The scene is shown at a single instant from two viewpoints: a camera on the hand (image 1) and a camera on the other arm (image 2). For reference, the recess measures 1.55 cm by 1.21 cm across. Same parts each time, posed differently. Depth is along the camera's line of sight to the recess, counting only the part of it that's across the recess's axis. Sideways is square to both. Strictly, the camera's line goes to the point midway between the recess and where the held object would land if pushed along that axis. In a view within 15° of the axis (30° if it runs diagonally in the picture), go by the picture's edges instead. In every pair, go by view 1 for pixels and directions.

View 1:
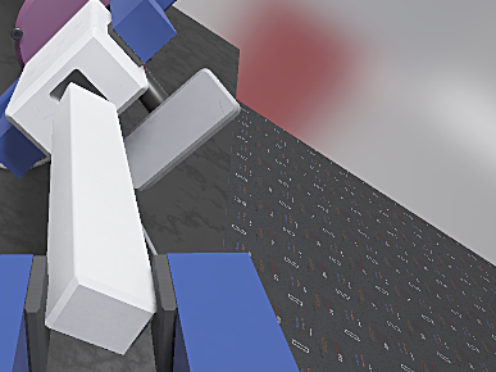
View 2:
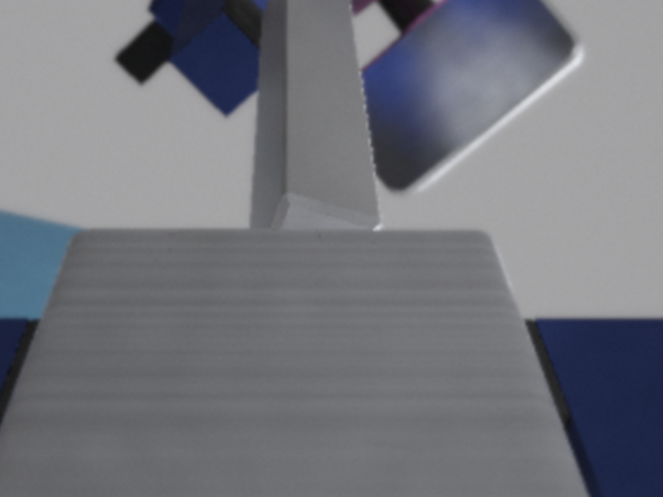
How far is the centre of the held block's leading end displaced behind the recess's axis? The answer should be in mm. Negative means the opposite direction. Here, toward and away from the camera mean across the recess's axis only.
-1

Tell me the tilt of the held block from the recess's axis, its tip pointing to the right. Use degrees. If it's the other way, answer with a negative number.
-3

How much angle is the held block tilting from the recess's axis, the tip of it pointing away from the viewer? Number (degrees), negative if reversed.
-2
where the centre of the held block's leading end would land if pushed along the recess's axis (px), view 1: [84, 97]

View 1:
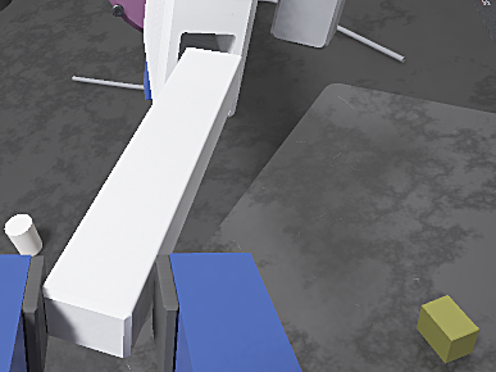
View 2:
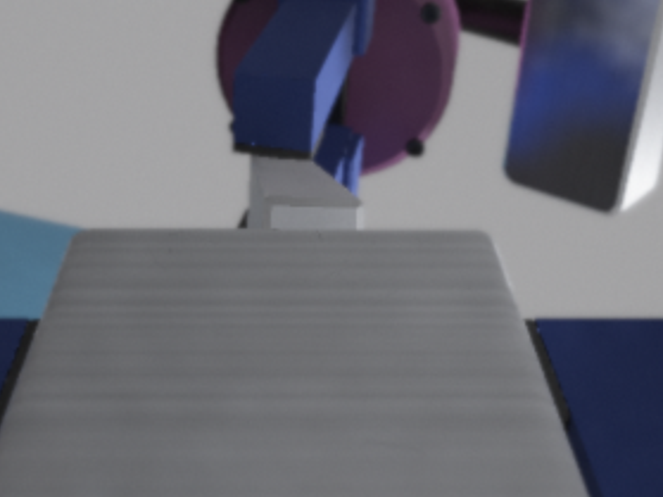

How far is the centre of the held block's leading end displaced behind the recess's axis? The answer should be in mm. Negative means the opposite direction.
-2

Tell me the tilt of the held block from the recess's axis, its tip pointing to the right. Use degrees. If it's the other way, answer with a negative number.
+20
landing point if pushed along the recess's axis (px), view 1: [205, 48]

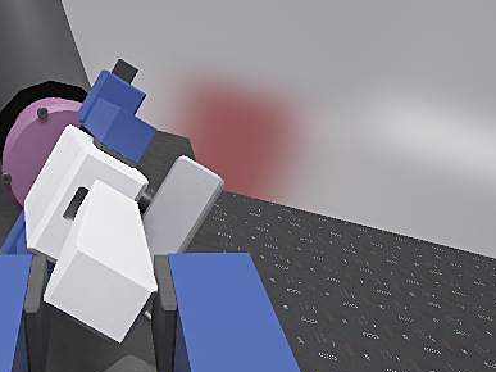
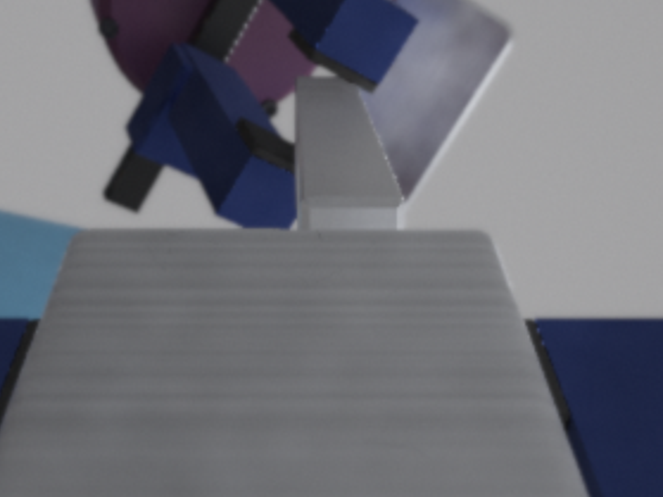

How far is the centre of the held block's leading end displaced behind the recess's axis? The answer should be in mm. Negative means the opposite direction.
-3

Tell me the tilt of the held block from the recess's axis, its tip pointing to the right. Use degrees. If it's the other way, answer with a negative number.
+6

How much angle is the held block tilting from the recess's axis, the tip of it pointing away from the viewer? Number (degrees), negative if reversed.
+10
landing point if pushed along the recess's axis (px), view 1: [102, 197]

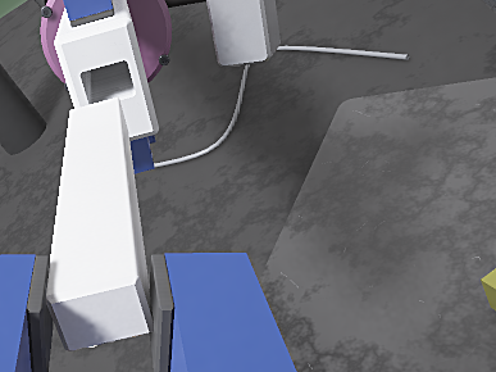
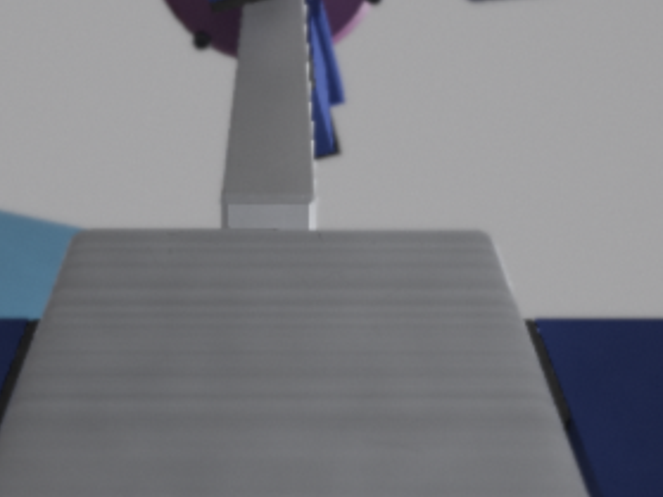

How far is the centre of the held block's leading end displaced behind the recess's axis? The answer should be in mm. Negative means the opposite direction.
+4

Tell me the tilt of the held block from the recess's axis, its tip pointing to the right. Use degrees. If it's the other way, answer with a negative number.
0

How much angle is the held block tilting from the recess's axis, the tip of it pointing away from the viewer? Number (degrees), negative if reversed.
0
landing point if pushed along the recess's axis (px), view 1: [99, 97]
